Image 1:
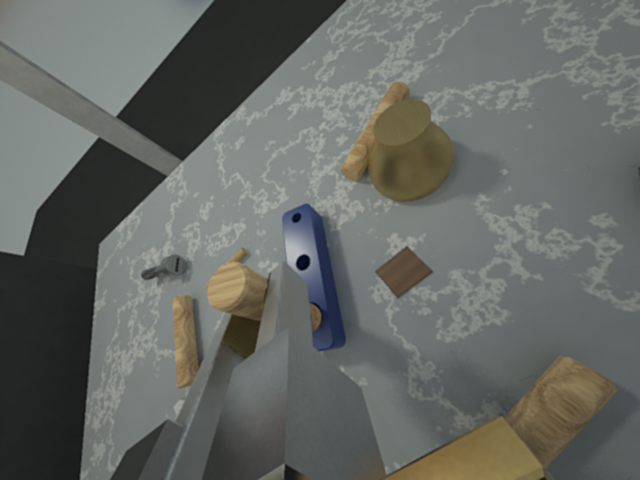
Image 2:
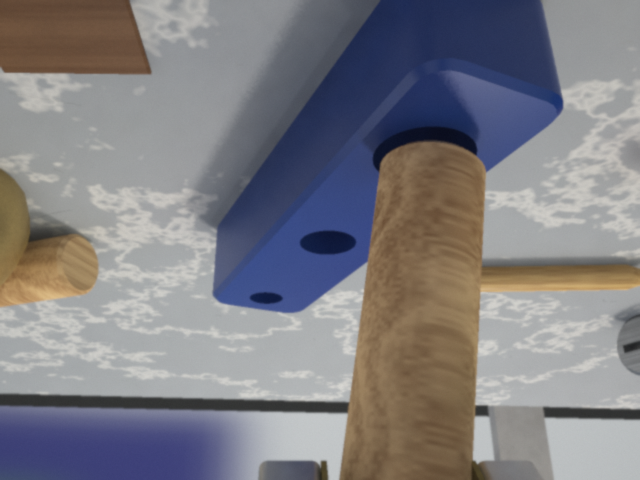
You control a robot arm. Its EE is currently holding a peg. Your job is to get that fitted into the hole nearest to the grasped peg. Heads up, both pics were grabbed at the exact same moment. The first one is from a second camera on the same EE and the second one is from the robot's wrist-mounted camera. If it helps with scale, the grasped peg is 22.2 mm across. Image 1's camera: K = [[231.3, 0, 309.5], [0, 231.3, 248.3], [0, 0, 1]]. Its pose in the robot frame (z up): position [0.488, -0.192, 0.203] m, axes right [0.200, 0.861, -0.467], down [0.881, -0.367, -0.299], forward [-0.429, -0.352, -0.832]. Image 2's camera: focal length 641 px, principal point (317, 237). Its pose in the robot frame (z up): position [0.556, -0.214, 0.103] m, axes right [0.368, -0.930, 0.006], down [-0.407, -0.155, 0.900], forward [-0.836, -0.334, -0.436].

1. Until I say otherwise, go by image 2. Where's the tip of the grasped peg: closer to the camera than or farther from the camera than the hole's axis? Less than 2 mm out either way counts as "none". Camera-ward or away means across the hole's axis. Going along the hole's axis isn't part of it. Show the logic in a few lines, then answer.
Image 2: tip at (432, 167), hole at (424, 157)
Image 1: tip at (308, 318), hole at (310, 316)
Let g be the gap along the axis, d the offset away from image 2's camera, and s the offset to the right in image 2
s ≈ 1.5 mm
In image 2 it looks 2.3 mm out along the axis: 0.84 g + 0.54 d = 2.3
In image 1 it looks 1.9 mm across the axis (down is positive): -0.59 d + 0.81 s = 1.9
Solving: g = 3.5 mm, d = -1.2 mm
Answer: none
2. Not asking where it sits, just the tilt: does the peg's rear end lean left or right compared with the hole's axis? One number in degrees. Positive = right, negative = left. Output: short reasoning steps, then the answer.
Tip at (432, 167)
50 mm back along its center line: (411, 401)
If it were straight, that would be at (456, 405)
The difference has a component of 43.7 px left
At about 5.65 px/mm, that's 43.7 / 5.65 = 7.7 mm
Its rear end leans asin(7.7 / 50) = 9° that way, so its tip points right
Answer: -9
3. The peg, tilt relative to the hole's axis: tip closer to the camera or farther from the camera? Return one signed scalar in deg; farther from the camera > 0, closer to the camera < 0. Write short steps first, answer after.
If it were straight, the peg would be seen about 59° from end-on
It's seen about 57° from end-on
Its rear end leans 59 - 57 = 2° closer to the camera, so its tip points farther from the camera
Answer: 2
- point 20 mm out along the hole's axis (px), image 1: (298, 314)
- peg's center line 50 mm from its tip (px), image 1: (280, 307)
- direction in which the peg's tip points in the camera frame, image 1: [0.34, 0.40, 0.85]
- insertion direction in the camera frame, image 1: [0.47, 0.30, 0.83]
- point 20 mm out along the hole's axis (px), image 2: (432, 239)
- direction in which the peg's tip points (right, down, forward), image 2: [0.15, -0.89, 0.43]
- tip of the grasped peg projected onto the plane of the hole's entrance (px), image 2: (431, 153)
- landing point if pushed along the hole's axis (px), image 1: (310, 318)
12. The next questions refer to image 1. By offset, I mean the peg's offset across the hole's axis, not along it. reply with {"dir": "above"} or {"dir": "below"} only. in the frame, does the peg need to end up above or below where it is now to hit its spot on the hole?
{"dir": "above"}
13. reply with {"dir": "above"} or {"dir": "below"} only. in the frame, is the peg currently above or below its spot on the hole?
{"dir": "below"}
